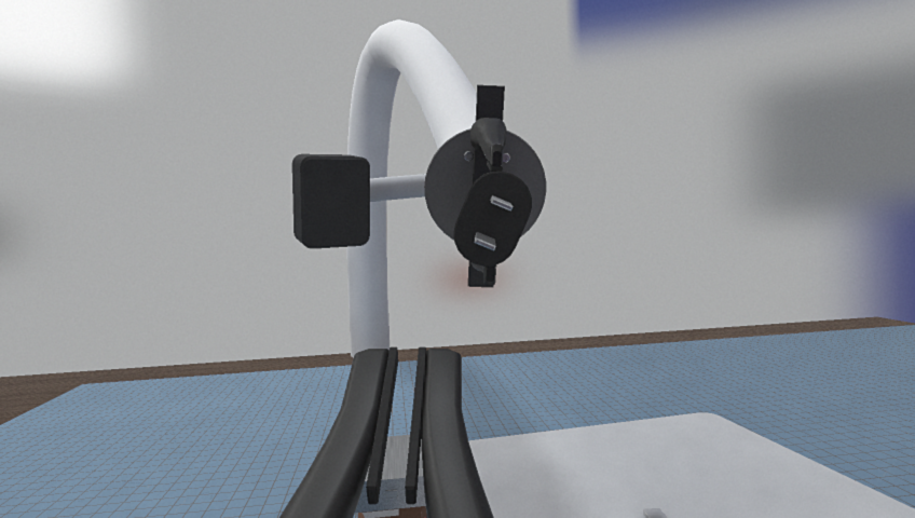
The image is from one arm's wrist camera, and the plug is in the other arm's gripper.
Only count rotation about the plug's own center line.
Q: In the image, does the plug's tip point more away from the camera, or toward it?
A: toward
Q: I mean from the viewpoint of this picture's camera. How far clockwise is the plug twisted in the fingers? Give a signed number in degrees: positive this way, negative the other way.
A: 20
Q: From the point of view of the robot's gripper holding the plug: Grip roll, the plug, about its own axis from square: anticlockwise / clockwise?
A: anticlockwise
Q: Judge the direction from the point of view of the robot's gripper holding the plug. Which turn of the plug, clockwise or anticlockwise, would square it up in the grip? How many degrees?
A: 20° clockwise
